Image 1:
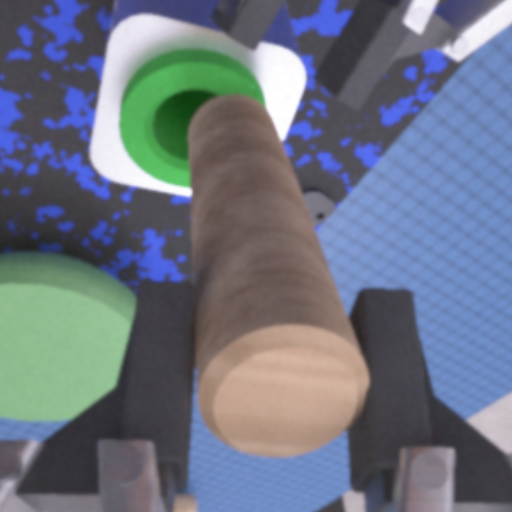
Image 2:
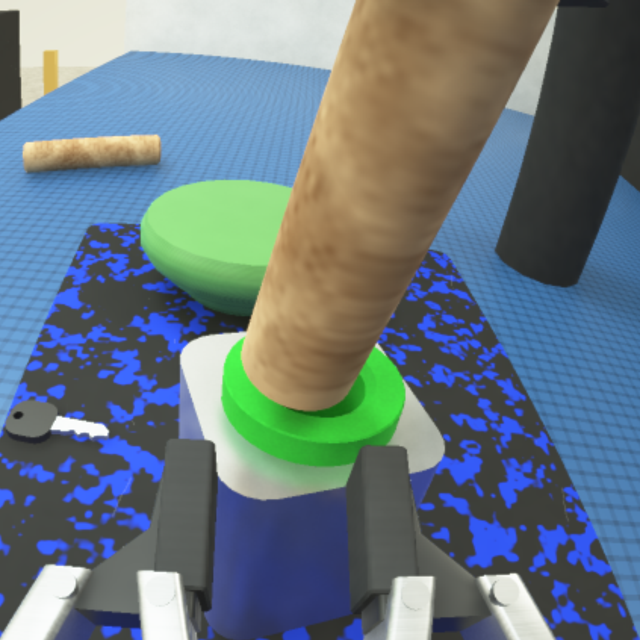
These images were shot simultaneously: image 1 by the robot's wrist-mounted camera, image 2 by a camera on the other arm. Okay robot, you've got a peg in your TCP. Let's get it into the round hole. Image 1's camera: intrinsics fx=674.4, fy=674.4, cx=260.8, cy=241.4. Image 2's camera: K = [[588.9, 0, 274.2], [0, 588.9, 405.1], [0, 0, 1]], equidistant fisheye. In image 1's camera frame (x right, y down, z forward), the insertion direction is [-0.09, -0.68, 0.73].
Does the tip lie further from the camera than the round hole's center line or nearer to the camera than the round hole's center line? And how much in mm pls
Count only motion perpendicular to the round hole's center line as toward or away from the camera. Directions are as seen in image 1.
3.3 mm nearer

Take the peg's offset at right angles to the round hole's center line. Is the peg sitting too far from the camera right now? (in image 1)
No

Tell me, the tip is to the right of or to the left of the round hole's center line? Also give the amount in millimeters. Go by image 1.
9.8 mm right

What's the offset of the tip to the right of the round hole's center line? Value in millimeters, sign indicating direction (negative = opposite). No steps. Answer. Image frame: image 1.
9.8

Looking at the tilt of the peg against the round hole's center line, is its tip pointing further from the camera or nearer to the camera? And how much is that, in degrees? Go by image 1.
14° further

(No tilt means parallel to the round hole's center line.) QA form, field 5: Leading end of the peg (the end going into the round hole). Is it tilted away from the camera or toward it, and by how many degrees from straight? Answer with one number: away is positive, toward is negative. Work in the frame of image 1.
14°
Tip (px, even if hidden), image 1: (232, 134)
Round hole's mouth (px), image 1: (195, 131)
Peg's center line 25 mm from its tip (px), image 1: (240, 173)
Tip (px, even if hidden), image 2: (295, 368)
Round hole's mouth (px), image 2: (316, 374)
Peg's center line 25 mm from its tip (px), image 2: (334, 278)
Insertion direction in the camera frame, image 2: [-0.12, 0.74, 0.67]
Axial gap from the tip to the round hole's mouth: 7.8 mm
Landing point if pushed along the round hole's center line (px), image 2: (290, 397)
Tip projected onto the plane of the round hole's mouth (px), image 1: (231, 118)

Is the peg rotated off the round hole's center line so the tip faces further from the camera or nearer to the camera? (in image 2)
Further

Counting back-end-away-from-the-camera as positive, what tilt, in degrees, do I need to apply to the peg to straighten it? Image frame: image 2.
11 degrees
